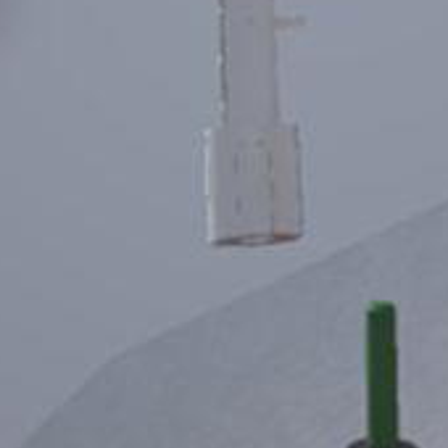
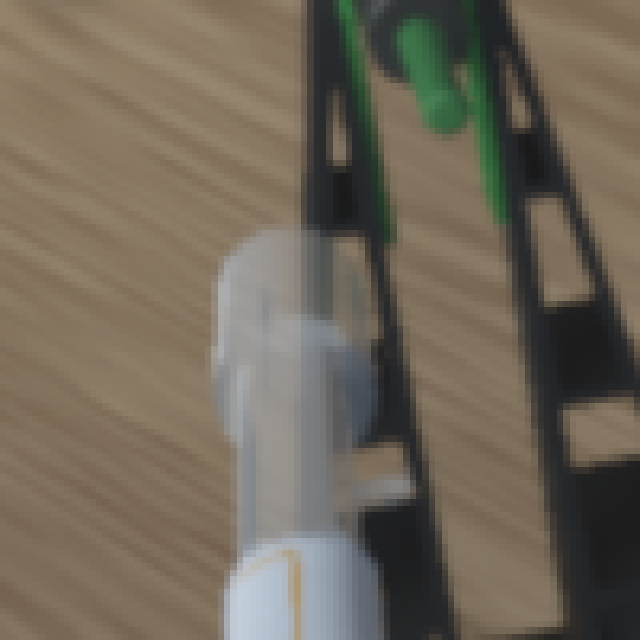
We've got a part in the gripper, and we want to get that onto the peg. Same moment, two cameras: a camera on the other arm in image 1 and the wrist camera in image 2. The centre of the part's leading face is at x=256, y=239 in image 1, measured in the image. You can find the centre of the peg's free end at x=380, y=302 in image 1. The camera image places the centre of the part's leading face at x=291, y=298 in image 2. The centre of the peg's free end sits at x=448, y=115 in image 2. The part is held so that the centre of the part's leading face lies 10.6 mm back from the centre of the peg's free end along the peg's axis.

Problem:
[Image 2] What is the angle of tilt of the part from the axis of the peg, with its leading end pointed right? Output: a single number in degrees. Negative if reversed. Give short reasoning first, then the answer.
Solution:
Leading end at x=291, y=298
30 mm back along its center line: x=299, y=483
If it were straight, that would be at x=320, y=484
The difference has a component of 21.0 px left
At about 11.84 px/mm, that's 21.0 / 11.84 = 1.8 mm
Its rear end leans asin(1.8 / 30) = 3° that way, so its leading end points right
So: 3
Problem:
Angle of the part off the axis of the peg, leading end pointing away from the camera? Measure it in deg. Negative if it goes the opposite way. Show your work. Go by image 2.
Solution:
Leading end at x=291, y=298
30 mm back along its center line: x=299, y=483
If it were straight, that would be at x=320, y=484
The difference has a component of 5.9 px towards the camera
At about 11.55 px/mm, that's 5.9 / 11.55 = 0.5 mm
Its rear end leans asin(0.5 / 30) = 1° that way, so its leading end points away from the camera
So: 1
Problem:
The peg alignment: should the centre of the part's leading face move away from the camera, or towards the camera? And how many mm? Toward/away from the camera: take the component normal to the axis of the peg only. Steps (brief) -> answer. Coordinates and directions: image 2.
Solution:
Image 2: leading end at x=291, y=298, peg at x=448, y=115
Image 1: leading end at x=256, y=239, peg at x=380, y=302
Let g be the gap along the axis, d the offset away from image 2's camera, and s the offset to the right in image 2
s ≈ -20.0 mm
In image 2 it looks 10.8 mm out along the axis: 0.43 g + 0.9 d + 0.09 s = 10.8
In image 1 it looks 8.3 mm out along the axis: 0.98 g - 0.19 d + 0.02 s = 8.3
Solving: g = 10.6 mm, d = 8.9 mm
So: 8.9 mm towards
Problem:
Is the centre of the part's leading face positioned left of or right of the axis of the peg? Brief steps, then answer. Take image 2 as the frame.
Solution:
Leading end at x=291, y=298, peg at x=448, y=115
Gap along the axis ≈ 10.6 mm
Pushed straight on, it lands at x=282, y=245
Its miss has a component of 192.4 px left
Scale that way ≈ 9.62 px/mm
Offset = 192.4 / 9.62 = 20.0 mm
So: left
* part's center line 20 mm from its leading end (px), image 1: x=251, y=104
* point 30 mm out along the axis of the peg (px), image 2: x=501, y=262
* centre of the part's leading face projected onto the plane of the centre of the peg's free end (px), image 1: x=255, y=316
